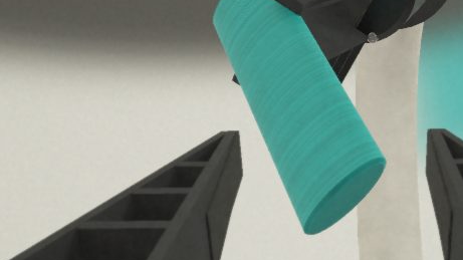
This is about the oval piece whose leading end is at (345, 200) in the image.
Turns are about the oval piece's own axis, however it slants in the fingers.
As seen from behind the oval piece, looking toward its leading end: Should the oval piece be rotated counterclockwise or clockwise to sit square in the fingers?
Clockwise
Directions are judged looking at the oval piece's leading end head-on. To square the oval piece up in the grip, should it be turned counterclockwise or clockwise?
Counterclockwise
